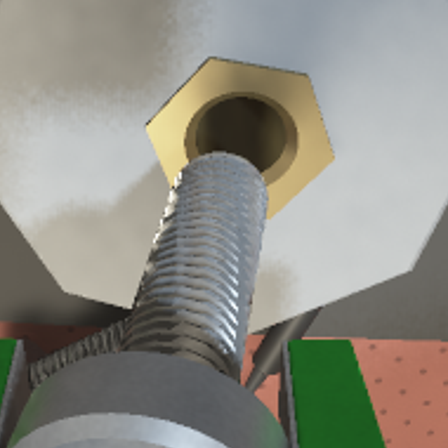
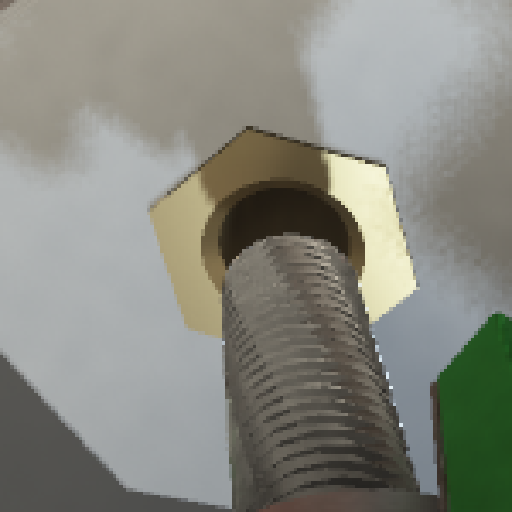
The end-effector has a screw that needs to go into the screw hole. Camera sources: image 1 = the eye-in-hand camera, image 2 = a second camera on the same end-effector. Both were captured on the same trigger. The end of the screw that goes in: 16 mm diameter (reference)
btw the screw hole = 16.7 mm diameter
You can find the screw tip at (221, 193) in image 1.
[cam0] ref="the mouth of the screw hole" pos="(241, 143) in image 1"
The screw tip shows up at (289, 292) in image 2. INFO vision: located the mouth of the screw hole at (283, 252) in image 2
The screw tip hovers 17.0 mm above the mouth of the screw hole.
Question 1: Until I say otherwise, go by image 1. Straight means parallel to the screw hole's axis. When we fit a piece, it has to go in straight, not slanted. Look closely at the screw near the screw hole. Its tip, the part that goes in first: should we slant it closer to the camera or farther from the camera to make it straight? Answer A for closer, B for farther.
A

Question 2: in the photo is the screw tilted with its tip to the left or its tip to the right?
right

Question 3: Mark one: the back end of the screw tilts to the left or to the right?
left
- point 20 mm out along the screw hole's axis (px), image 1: (246, 202)
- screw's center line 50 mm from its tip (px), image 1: (174, 379)
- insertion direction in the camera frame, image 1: [-0.01, -0.56, 0.83]
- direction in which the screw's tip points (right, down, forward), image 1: [0.13, -0.49, 0.86]
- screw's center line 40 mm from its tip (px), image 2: (322, 477)
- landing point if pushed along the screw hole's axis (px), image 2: (299, 229)
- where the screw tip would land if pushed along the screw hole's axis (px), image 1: (219, 144)
